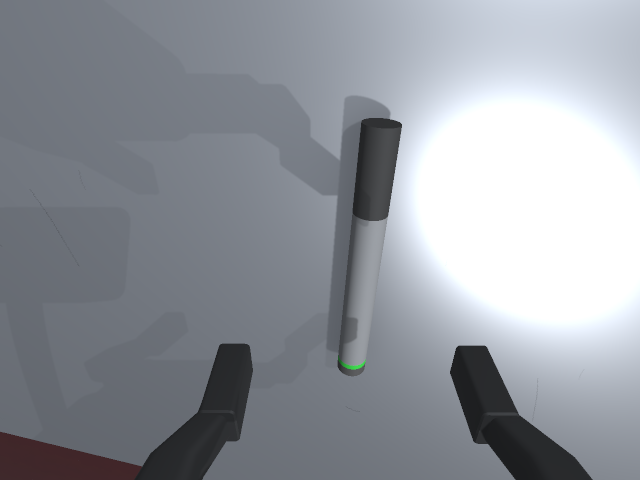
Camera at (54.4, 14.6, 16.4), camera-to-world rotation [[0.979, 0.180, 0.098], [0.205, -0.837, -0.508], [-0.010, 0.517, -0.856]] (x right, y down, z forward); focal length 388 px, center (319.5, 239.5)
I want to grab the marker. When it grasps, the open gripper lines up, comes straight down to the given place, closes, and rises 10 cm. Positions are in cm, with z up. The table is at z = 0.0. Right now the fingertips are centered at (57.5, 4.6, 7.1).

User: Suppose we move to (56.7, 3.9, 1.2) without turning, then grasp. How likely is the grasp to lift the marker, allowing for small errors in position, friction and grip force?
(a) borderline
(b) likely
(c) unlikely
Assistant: a

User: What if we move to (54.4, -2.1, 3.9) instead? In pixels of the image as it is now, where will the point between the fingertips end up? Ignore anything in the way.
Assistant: (253, 390)

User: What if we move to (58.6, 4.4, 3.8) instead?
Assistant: (370, 303)

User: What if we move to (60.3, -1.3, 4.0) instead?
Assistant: (372, 399)

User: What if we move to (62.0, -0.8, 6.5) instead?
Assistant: (418, 446)
